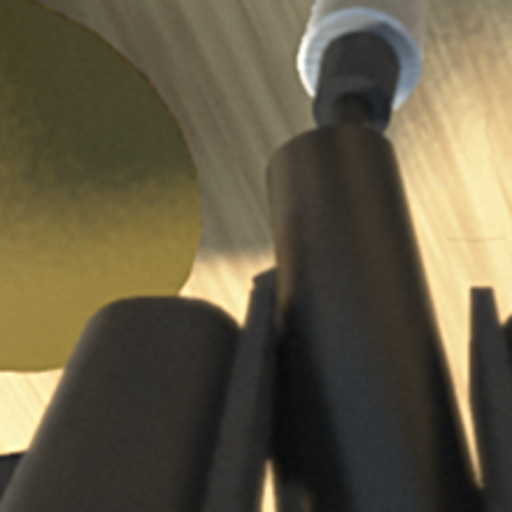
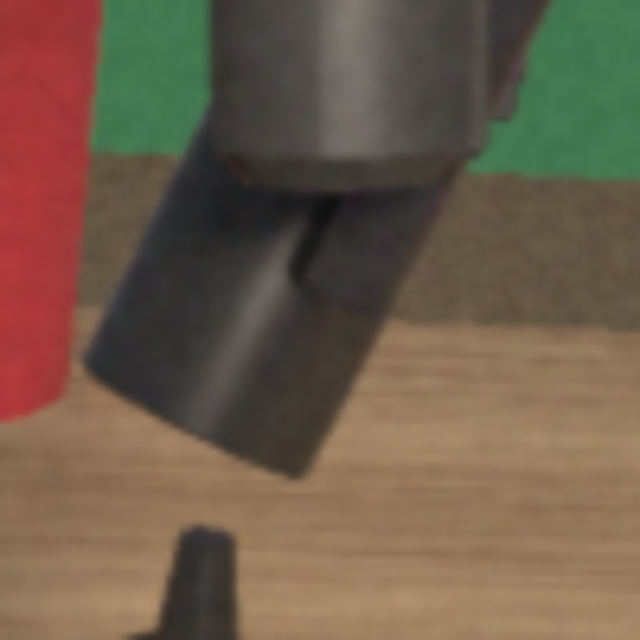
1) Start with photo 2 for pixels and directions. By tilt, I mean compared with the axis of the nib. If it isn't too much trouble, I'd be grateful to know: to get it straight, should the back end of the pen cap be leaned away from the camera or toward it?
Toward
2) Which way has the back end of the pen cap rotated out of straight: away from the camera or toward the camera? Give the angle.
Away from the camera, 11.5°
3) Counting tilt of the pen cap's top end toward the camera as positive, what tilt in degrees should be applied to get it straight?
11.5°
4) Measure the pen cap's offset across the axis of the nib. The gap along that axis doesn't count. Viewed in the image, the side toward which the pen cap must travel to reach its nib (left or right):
Right
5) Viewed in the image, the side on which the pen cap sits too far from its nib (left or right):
Left
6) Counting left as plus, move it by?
-1.3 mm
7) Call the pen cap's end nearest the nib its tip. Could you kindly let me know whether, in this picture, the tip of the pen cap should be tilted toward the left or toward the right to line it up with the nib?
The tip should be tilted toward the right.
